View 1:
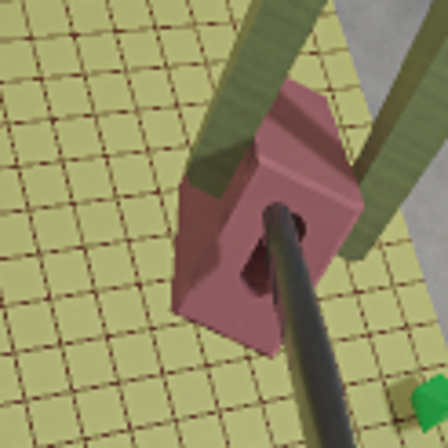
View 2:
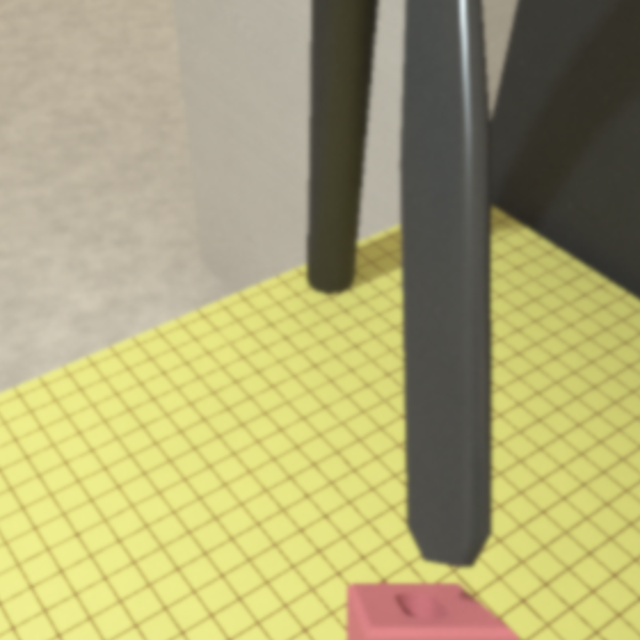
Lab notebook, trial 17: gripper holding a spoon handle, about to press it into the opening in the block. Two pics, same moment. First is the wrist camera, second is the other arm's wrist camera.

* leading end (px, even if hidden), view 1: [276, 235]
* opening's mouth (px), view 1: [272, 255]
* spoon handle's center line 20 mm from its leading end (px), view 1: [293, 298]
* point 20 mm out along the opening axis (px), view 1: [280, 317]
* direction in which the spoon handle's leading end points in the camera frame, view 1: [0.01, -0.42, 0.91]
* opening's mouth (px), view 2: [420, 604]
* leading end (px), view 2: [447, 563]
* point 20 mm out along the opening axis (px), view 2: [423, 442]
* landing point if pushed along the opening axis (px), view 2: [446, 614]
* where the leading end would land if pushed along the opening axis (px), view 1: [274, 219]
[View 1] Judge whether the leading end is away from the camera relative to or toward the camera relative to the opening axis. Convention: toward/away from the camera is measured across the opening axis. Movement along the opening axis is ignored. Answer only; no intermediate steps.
toward
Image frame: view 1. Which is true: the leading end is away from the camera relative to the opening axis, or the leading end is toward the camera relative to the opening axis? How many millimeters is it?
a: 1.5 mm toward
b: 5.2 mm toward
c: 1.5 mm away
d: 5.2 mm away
b
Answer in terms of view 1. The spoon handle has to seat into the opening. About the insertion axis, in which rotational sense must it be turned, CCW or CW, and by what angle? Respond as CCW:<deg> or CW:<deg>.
CW:34
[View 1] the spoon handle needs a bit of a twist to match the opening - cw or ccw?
cw
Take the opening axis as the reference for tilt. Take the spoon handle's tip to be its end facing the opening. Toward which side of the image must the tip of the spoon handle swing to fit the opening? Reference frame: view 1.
Right
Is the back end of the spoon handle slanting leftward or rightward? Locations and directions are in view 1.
It slants rightward.
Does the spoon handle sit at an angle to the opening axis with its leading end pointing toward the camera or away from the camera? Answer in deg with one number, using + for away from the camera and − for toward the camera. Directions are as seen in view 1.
0
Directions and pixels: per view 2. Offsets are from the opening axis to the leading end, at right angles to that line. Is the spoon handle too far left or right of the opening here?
right
